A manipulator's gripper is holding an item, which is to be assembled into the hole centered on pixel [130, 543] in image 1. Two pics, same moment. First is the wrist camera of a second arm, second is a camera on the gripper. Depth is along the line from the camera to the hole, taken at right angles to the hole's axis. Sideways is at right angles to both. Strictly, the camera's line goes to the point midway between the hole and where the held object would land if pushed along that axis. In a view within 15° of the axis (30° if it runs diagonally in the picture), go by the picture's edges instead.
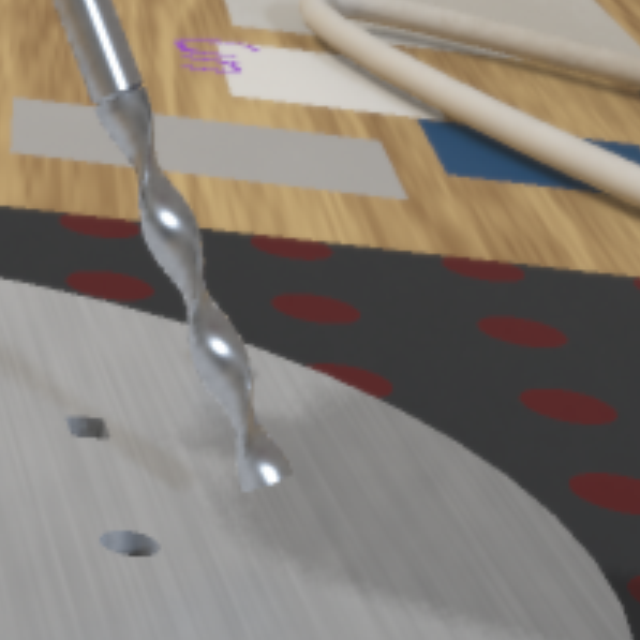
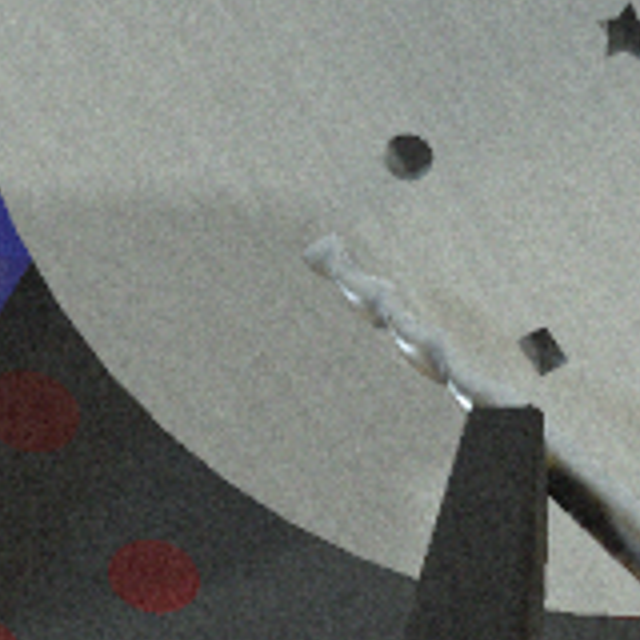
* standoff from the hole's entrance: 5 mm
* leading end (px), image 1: (268, 482)
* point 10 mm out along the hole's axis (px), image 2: (394, 202)
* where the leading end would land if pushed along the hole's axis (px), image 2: (328, 226)
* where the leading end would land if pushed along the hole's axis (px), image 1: (256, 542)
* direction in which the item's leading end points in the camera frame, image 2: [-0.57, -0.40, 0.72]
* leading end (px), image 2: (320, 248)
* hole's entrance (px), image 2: (407, 157)
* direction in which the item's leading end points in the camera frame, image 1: [0.38, 0.91, 0.14]

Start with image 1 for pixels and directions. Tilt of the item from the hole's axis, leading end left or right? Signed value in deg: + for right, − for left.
31.1

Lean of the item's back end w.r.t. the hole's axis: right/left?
left
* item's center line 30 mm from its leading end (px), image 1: (118, 93)
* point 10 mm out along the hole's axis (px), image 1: (152, 415)
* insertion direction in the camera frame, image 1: [-0.10, 0.89, 0.45]

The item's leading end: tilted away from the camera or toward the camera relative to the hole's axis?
toward

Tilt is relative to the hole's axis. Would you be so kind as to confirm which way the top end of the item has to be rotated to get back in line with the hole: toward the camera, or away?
Toward
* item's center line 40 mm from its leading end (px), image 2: (564, 471)

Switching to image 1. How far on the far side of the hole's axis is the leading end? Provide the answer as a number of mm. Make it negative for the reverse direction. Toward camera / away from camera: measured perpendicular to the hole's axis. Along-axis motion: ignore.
4

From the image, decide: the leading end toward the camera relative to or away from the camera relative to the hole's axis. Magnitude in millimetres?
away, 4 mm
